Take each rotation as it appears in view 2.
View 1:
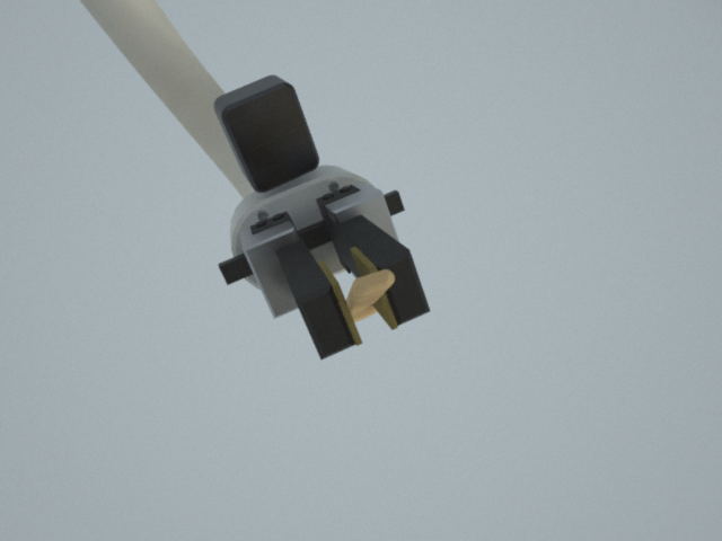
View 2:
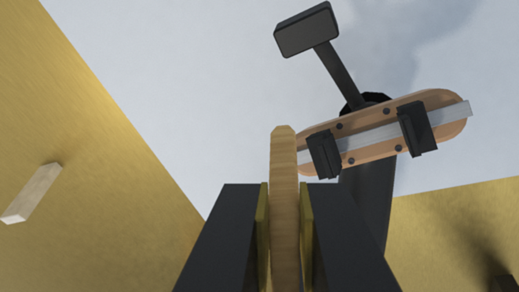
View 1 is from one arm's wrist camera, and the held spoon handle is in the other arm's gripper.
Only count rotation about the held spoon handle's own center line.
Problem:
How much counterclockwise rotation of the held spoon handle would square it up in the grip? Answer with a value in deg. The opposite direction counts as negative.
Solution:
-5.3
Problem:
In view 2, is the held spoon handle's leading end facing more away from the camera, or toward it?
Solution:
Away
